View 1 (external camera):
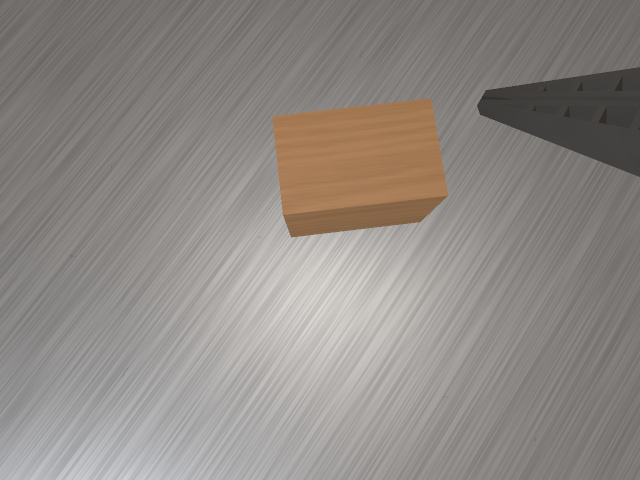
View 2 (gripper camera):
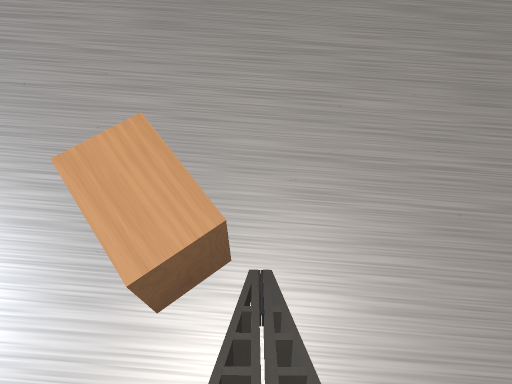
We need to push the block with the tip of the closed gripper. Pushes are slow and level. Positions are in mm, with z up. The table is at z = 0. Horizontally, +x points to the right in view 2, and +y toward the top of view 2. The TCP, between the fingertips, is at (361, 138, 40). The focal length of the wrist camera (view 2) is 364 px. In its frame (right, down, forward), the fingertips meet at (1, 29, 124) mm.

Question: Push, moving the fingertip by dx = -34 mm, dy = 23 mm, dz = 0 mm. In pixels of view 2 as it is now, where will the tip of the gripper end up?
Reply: (168, 213)

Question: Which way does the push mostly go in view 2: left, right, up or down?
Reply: left

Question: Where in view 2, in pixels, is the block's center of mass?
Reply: (149, 214)

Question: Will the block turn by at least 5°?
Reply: No

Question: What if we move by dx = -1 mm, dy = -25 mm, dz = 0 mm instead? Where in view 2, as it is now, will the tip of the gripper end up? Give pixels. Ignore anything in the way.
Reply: (258, 354)

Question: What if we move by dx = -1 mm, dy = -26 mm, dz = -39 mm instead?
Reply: (254, 367)

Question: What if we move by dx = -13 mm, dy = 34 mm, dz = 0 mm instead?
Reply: (226, 189)
